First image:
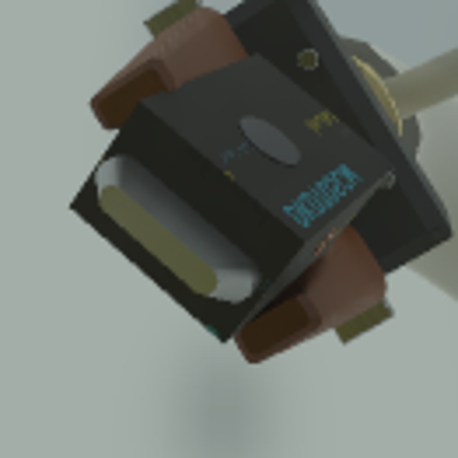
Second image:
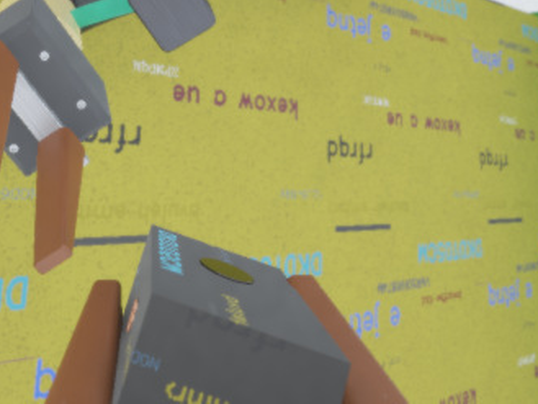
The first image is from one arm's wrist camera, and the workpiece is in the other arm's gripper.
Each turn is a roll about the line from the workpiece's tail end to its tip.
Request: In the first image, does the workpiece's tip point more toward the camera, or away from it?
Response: Toward

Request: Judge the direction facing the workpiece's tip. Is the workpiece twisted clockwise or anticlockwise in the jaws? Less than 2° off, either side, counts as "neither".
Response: Anticlockwise

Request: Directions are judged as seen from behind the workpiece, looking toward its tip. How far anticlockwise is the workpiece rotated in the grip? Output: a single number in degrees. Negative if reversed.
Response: -20
